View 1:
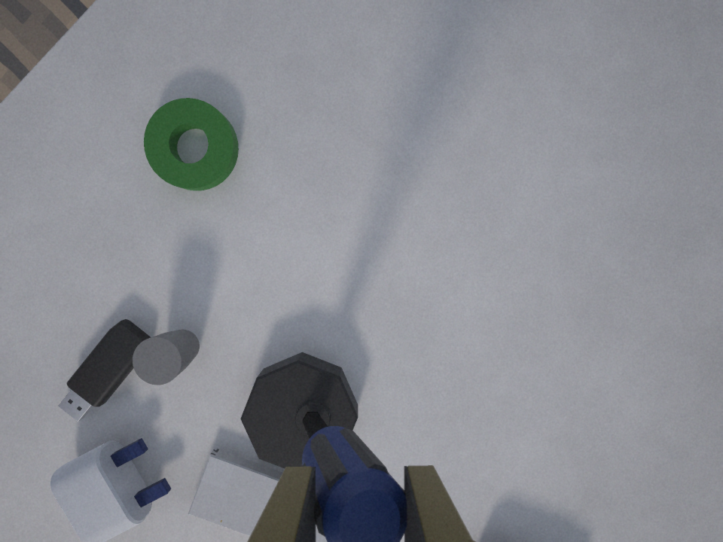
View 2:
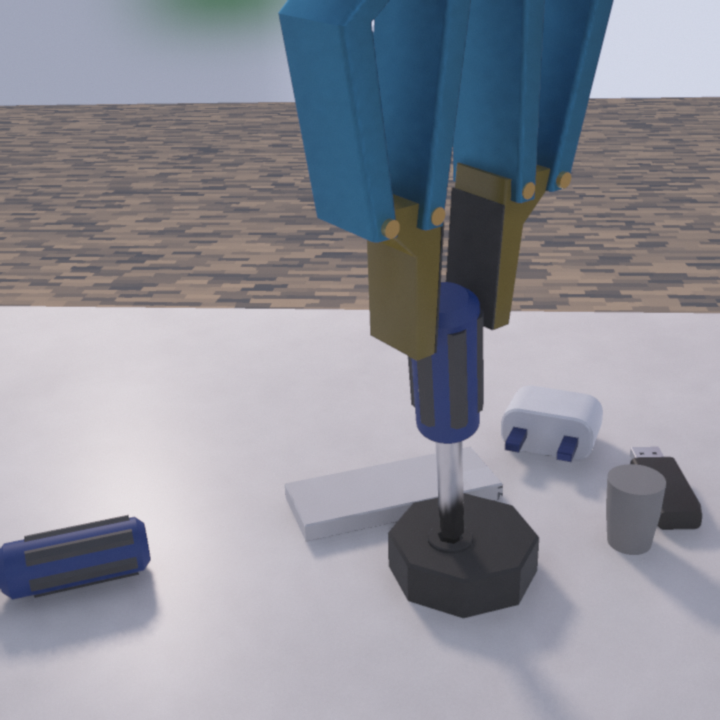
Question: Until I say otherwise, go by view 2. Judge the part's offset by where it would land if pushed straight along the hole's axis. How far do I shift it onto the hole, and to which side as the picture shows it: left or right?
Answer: 0.6 mm to the left

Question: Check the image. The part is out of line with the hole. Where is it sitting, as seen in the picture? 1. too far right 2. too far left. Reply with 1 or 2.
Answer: 1

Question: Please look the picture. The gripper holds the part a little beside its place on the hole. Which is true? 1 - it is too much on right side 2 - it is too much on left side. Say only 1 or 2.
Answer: 1

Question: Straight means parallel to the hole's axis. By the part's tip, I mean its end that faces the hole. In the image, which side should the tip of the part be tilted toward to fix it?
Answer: Left

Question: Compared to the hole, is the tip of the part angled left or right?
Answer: Right.

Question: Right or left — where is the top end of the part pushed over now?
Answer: It is pushed over to the left.

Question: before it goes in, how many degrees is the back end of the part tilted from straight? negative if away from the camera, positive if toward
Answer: +16°

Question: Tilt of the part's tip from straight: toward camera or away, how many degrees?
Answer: Away, 16°

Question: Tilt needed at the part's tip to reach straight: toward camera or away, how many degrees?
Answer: Toward, 16°
